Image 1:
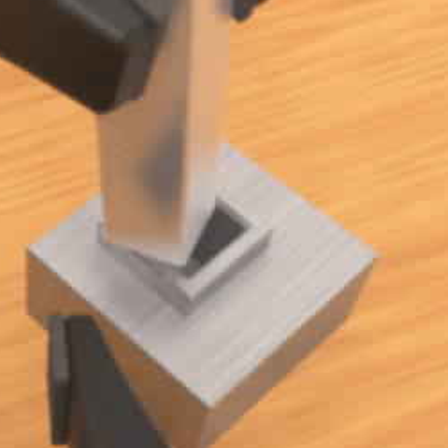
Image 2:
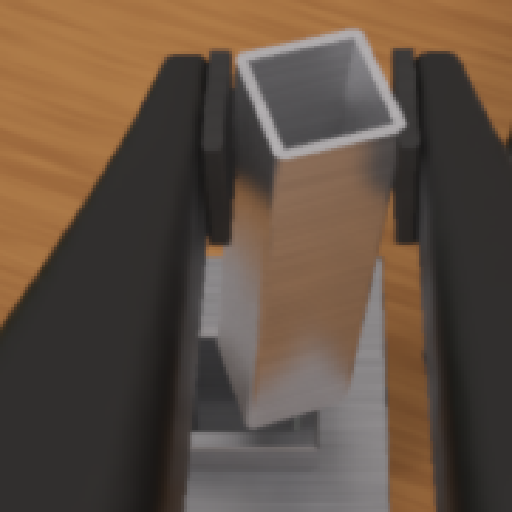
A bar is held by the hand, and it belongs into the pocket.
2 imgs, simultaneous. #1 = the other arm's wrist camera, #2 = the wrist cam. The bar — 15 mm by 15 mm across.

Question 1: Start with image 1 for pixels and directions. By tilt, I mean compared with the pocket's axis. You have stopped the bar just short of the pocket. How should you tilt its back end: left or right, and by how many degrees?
Right, 5.2°
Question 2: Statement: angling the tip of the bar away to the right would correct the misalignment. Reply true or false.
false
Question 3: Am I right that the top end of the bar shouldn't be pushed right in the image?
No
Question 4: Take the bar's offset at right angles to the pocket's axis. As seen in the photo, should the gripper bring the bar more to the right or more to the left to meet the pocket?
It should bring it more to the right.
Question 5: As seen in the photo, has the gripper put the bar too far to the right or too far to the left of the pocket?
It has put it too far to the left.
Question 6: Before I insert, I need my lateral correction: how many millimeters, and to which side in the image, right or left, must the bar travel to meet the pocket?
4.6 mm, right
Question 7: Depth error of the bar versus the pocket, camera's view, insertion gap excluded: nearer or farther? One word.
nearer
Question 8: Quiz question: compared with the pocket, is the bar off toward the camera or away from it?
Toward it
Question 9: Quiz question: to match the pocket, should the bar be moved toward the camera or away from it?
Away from it
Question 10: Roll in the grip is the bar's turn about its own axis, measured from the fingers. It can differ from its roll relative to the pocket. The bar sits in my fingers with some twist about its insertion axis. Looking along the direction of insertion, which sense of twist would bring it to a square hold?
Clockwise
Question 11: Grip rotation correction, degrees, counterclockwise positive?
-19.7°
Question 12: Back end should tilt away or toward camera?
away
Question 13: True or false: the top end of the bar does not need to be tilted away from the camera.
False
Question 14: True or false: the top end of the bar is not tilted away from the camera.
True
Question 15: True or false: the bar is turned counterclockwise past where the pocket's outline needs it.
True
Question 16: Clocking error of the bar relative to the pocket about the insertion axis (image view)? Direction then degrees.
CCW 19.9 deg
